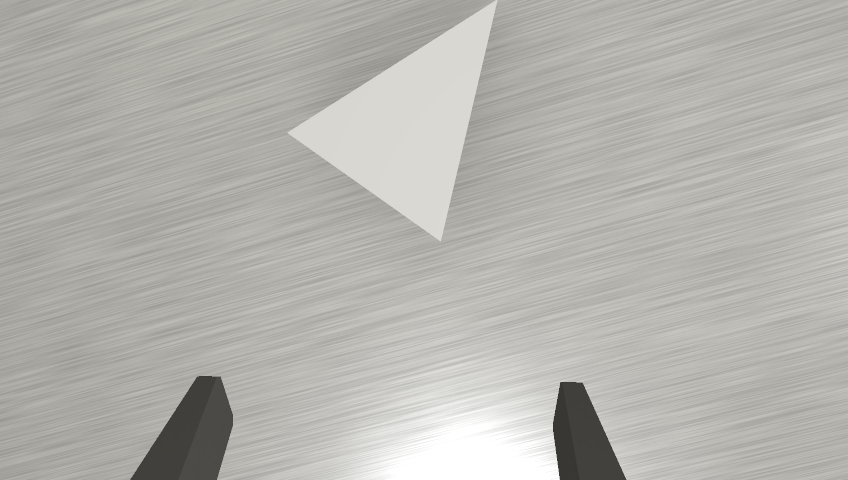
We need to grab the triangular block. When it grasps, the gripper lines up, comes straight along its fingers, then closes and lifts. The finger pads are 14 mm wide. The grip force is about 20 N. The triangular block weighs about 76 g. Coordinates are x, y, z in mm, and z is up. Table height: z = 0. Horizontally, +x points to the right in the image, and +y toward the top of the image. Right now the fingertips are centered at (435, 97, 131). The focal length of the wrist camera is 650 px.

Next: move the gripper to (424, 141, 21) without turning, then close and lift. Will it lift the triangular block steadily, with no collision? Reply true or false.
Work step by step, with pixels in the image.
Open fingertips: (293, 122) and (475, 122)
Their height above the table: 21 mm
Way in: clear.
The fingers overlap it by 28 mm from their tips.
Width at the pads: 55 mm
Once gripped, the pads press on it about 5° from head-on.
Weight: about 76 g
Center of mass: (411, 123)
The pads can hold that.
Answer: true

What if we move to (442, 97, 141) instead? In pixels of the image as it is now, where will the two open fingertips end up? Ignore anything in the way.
(246, 424) and (606, 431)

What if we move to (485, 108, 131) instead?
(496, 346) and (843, 351)

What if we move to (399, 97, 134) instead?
(27, 399) and (357, 405)
